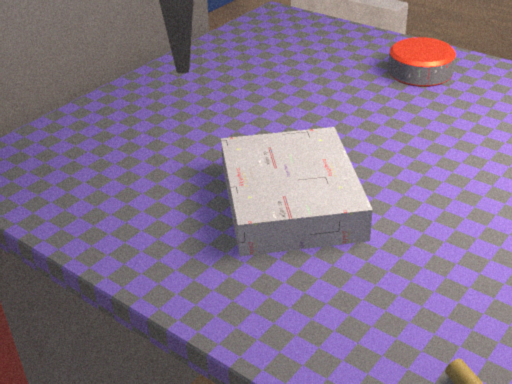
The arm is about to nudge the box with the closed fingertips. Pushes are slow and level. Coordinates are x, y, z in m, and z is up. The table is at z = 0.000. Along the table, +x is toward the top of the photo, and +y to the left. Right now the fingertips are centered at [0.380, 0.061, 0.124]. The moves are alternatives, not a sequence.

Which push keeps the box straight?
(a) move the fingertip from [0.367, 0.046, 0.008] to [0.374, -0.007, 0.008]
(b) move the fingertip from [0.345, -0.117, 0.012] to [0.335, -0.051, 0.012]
(b)

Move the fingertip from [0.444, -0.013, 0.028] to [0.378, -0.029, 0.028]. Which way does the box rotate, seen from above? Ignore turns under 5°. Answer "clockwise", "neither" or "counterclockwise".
neither

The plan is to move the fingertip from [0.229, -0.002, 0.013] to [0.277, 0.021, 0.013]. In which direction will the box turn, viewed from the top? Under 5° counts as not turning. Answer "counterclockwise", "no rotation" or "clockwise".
clockwise

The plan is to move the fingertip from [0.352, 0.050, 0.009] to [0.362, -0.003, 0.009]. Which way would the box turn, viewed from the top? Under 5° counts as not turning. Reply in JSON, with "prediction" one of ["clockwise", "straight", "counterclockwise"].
{"prediction": "clockwise"}

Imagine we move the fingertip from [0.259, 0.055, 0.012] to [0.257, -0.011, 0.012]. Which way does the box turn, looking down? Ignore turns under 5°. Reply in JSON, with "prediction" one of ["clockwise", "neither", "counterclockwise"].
{"prediction": "counterclockwise"}

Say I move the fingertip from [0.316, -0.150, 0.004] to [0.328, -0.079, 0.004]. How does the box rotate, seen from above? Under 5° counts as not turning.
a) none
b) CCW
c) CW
a

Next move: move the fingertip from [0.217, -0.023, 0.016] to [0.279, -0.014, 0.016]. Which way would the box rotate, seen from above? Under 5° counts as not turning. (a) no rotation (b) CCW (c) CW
c

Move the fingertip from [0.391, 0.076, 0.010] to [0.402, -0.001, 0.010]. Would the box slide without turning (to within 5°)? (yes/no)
no

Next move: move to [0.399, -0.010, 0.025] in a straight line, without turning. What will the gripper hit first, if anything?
The box
